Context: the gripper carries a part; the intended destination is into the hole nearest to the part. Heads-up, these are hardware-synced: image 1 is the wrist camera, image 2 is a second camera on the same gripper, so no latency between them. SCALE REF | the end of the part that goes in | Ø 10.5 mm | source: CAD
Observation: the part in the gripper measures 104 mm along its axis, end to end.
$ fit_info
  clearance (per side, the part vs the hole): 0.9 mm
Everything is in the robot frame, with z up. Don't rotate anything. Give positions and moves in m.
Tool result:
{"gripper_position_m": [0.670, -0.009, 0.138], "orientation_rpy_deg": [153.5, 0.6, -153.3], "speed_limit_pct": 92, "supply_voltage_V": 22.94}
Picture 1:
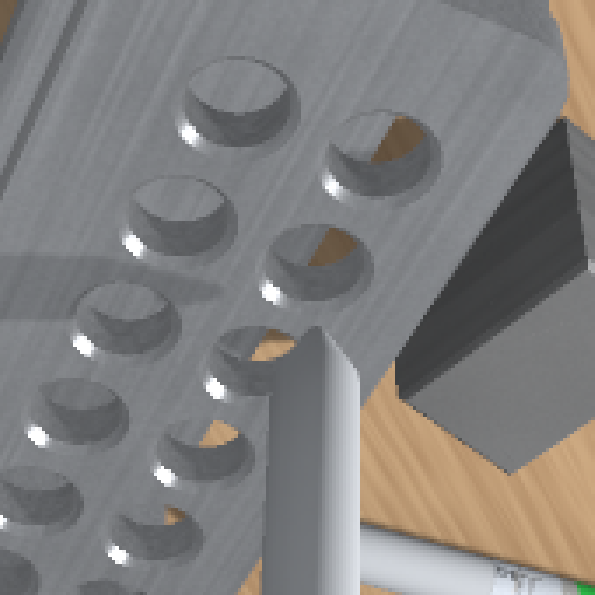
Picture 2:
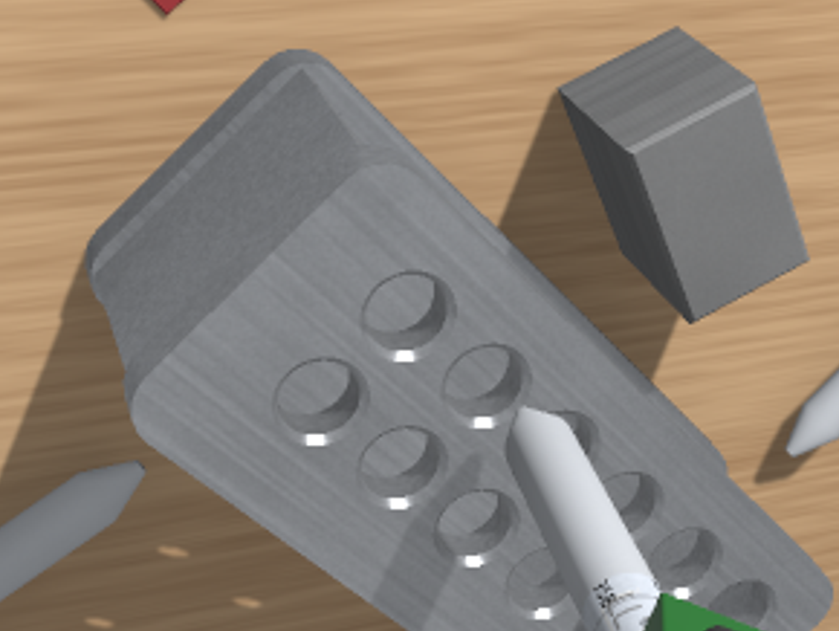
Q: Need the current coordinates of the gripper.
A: [0.670, -0.009, 0.138]
